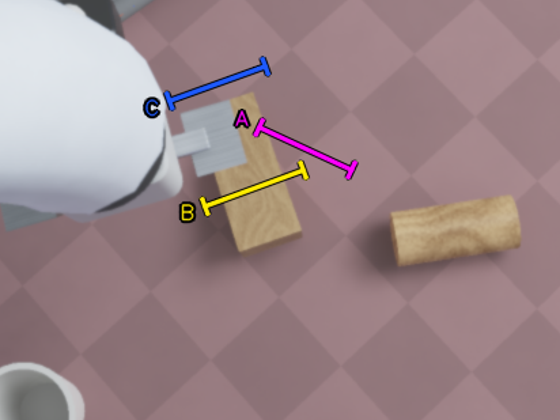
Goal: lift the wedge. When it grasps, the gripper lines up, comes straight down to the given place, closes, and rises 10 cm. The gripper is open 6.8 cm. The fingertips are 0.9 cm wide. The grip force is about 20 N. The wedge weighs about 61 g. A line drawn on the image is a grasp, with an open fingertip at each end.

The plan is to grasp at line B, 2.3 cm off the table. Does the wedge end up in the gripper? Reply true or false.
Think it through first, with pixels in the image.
Open fingertips: (204, 206) and (303, 170)
Way in: clear.
The fingers overlap it by 0.8 cm from their tips.
Width at the pads: 4.0 cm
Once gripped, the pads press on it head-on.
Weight: about 61 g
Center of mass: (254, 192), 0.1 cm horizontally from the middle of where it's gripped
The pads can hold that.
Answer: true
